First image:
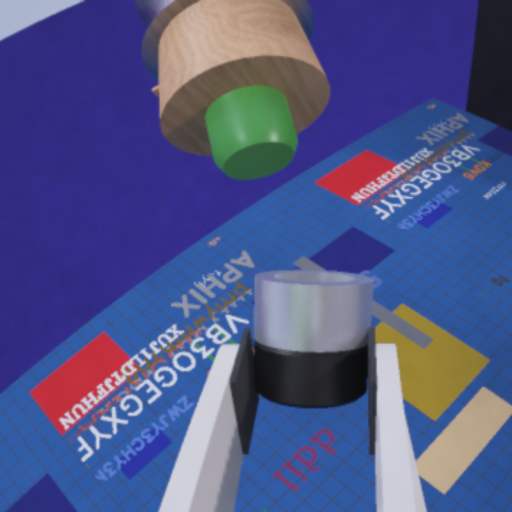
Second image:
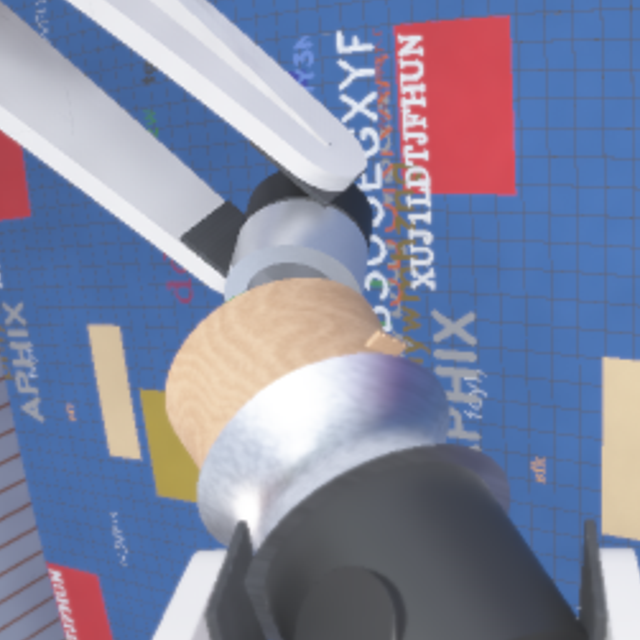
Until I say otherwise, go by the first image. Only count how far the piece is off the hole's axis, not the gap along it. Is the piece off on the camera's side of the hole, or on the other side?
the camera's side
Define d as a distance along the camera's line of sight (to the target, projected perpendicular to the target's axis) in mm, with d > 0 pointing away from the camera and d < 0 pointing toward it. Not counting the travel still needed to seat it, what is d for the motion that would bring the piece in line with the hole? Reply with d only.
9.9
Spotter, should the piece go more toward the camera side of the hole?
No
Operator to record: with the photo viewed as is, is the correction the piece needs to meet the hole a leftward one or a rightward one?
Rightward
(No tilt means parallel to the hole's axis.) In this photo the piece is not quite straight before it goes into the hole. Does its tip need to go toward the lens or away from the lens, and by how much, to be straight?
Away from the lens, 25°
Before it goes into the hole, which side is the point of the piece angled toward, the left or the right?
It's angled toward the right.
